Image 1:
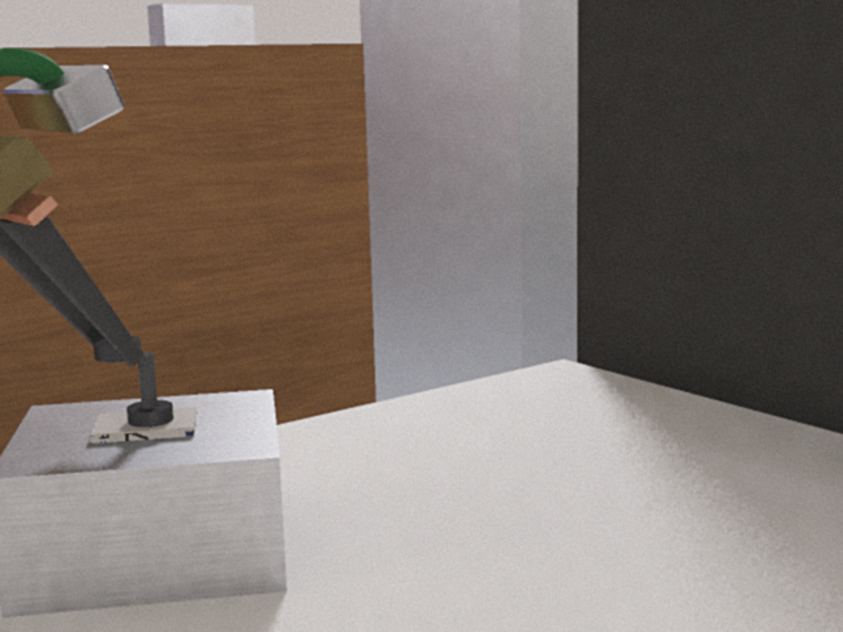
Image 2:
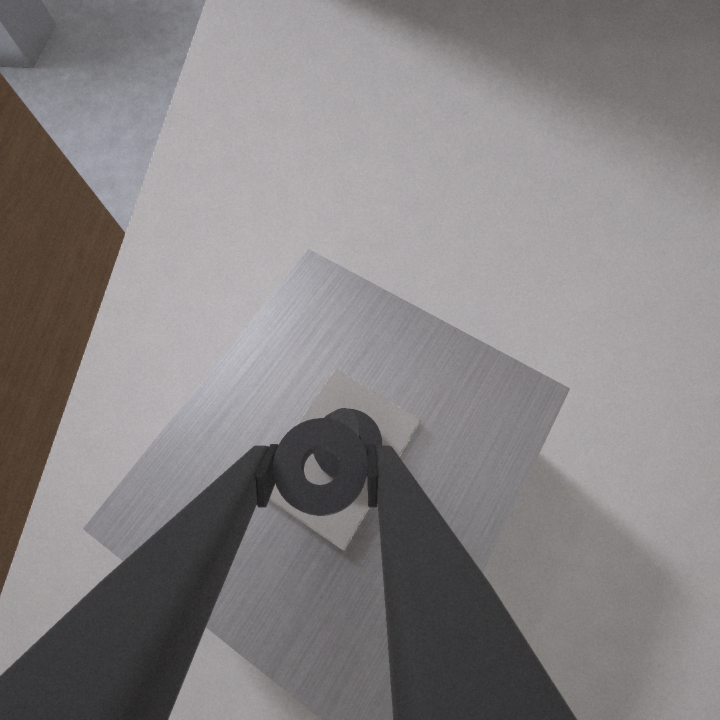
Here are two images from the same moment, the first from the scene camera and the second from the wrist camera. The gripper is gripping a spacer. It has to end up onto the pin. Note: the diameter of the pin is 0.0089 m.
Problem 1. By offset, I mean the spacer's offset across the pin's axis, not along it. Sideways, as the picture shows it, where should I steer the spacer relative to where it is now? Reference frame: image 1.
Further right
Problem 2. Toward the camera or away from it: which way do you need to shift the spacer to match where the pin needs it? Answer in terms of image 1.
Away
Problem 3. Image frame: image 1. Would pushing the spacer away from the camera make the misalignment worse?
No
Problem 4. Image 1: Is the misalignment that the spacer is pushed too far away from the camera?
No
